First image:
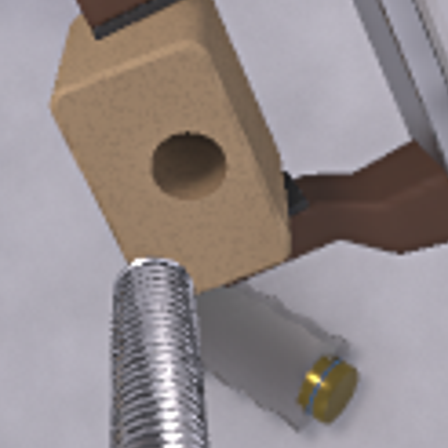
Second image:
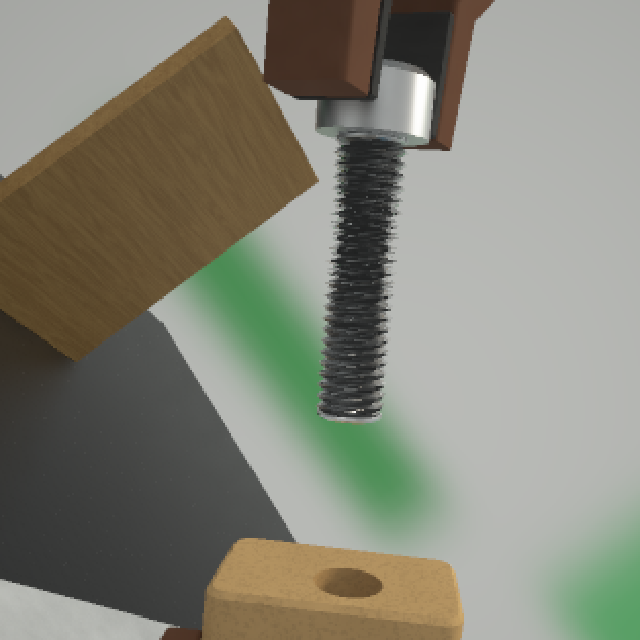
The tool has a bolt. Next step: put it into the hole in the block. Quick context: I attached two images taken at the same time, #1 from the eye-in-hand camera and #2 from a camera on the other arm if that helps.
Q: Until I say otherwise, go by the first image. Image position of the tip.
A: (153, 290)
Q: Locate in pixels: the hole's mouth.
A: (188, 166)
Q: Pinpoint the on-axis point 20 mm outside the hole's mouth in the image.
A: (187, 227)
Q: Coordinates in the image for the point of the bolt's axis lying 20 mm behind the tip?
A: (156, 374)
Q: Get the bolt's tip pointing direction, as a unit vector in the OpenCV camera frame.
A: [-0.09, -0.42, 0.90]
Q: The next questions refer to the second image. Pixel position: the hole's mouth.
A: (348, 582)
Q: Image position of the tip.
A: (349, 416)
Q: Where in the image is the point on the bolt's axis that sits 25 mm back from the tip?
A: (361, 272)
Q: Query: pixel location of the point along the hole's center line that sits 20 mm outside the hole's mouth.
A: (361, 471)
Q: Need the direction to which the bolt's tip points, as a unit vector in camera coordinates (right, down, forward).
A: [-0.09, 0.97, 0.22]
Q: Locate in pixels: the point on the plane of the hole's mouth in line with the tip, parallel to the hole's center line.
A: (331, 565)
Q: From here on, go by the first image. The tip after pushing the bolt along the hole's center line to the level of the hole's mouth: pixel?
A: (159, 198)
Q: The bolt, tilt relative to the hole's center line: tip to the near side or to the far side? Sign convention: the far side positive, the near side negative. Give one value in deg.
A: -0.5
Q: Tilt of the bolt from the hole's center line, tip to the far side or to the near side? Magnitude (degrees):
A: 0.5° to the near side
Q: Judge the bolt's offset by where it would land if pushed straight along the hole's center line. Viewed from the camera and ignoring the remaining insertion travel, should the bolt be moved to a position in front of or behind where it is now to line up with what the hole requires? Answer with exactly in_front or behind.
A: in_front
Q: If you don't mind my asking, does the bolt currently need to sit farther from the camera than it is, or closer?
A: closer
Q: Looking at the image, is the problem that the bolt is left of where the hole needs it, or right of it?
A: It's left of it.
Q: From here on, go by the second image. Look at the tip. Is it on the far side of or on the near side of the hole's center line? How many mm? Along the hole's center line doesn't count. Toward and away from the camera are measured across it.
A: 6.7 mm to the far side
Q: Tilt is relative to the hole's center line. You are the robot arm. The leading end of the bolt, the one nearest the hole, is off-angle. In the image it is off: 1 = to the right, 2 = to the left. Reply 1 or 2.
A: 1
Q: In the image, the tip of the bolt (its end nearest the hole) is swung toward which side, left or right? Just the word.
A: right
